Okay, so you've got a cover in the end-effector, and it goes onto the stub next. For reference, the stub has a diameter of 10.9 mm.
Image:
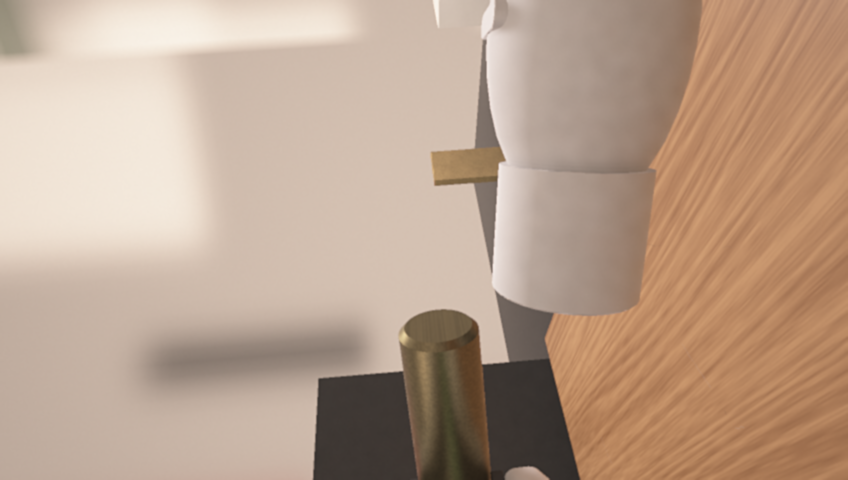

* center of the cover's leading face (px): [563, 289]
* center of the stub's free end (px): [437, 324]
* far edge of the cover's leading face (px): [553, 269]
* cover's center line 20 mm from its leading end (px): [578, 129]
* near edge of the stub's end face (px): [434, 342]
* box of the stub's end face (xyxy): [404, 309, 472, 342]
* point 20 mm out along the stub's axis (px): [421, 178]
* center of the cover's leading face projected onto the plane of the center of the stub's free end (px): [563, 317]
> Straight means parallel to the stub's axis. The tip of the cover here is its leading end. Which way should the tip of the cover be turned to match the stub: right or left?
Right
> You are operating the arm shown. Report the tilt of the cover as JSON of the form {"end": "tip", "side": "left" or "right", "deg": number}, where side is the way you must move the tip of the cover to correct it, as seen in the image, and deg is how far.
{"end": "tip", "side": "right", "deg": 7}
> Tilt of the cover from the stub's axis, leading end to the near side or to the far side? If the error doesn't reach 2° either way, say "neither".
near side
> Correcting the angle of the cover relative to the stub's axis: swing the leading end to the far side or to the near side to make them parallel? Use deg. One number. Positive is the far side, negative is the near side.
6
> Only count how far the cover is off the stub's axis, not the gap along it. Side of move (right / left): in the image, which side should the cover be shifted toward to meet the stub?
Left
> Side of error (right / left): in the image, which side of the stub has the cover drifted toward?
Right
